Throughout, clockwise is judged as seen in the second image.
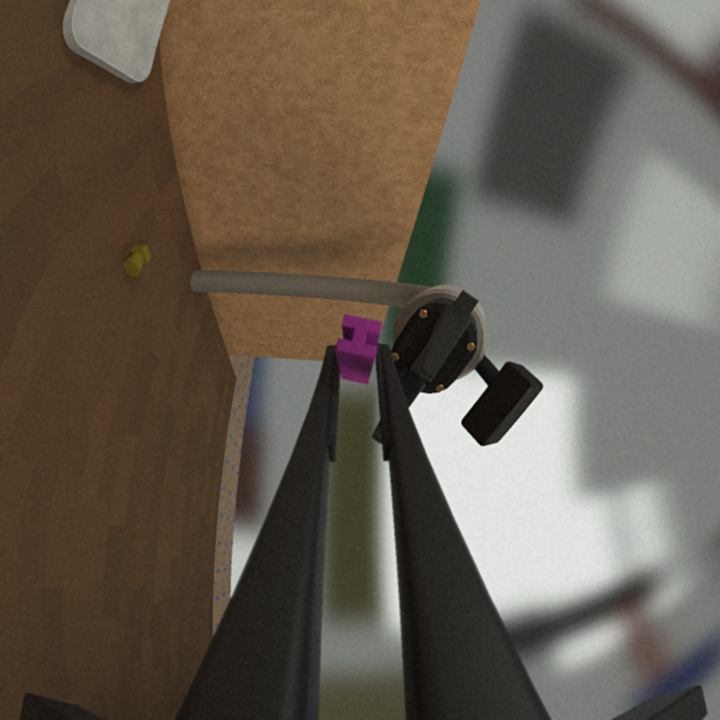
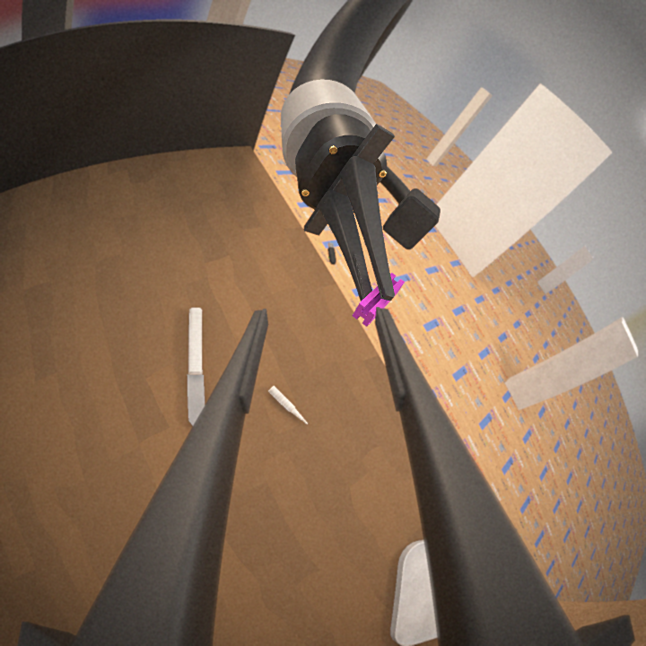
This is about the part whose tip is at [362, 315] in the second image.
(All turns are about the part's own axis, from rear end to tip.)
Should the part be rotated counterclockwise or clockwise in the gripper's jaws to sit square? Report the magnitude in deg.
Clockwise, 13°
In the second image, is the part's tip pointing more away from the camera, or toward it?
Toward
